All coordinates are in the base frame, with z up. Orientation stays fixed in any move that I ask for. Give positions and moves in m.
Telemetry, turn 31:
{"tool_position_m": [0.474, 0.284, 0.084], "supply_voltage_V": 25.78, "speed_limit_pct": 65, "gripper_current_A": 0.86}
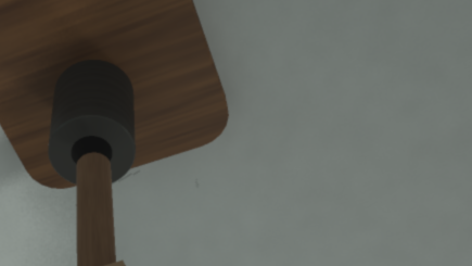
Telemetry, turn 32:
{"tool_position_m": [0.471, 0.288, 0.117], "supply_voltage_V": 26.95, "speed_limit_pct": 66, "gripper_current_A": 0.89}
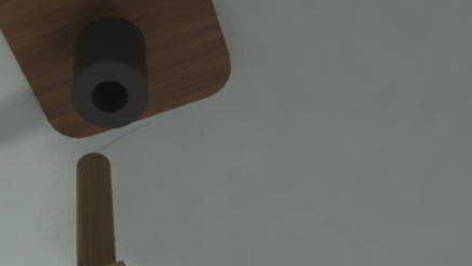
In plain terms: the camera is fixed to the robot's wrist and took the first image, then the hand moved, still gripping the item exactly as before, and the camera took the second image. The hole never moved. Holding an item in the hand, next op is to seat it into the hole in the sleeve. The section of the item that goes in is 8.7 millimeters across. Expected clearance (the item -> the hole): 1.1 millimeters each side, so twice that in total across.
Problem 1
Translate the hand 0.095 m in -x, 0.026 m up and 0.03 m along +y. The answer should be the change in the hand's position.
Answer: [-0.095, 0.030, 0.026]
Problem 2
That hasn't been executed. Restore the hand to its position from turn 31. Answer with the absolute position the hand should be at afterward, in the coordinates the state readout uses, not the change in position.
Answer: [0.474, 0.284, 0.084]
